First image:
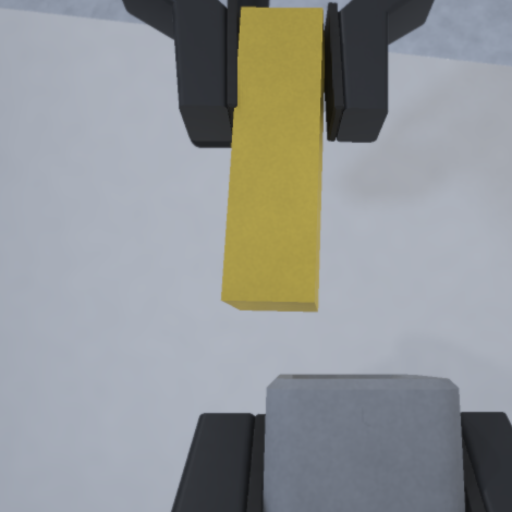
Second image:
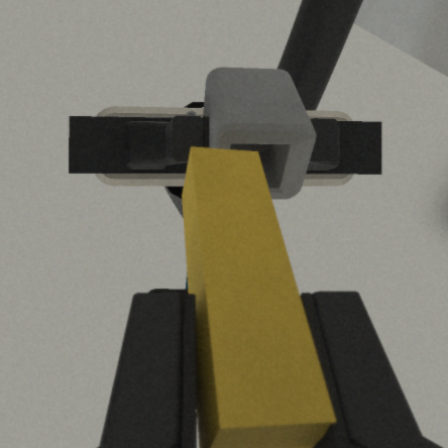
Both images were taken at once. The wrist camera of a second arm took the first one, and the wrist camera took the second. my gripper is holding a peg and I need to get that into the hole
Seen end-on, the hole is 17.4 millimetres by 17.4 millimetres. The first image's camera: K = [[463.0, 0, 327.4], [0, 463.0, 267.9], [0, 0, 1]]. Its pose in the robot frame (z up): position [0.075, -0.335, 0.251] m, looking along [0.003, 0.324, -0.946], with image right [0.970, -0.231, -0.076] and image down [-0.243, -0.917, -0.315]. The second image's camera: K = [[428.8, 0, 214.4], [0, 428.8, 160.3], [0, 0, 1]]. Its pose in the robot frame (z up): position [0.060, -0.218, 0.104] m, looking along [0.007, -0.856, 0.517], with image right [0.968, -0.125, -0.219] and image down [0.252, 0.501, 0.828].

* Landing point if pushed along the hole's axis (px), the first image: x=272, y=374
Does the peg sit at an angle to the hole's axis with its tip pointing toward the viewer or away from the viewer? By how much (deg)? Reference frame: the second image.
0 deg
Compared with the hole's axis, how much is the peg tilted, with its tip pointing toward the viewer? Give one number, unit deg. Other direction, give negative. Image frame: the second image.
0
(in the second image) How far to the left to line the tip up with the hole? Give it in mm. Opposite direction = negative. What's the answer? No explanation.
-11
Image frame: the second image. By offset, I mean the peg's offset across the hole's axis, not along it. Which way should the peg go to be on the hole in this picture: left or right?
right
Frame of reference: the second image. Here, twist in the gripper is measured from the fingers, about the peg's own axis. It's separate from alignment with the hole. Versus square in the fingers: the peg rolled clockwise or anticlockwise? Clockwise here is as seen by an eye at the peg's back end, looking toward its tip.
Clockwise
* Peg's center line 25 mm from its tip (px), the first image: x=279, y=186
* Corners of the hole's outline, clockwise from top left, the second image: x=231, y=145, x=291, y=146, x=280, y=190, x=225, y=190
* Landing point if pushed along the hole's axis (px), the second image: x=214, y=143
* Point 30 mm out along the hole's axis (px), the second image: x=277, y=250
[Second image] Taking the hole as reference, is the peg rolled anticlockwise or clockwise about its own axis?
Clockwise
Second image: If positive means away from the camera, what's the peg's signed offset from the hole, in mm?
-13 mm
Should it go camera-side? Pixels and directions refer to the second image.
No.
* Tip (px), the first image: x=273, y=306
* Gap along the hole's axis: 13 mm
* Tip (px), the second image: x=218, y=174
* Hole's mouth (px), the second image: x=257, y=169
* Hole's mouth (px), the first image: x=348, y=376
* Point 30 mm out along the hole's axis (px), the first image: x=348, y=210
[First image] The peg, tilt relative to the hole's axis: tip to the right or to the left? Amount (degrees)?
1 deg left
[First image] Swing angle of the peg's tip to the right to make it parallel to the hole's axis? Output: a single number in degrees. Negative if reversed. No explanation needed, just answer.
1
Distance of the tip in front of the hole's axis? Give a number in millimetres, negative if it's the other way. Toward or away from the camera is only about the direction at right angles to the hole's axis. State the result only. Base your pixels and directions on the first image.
-9
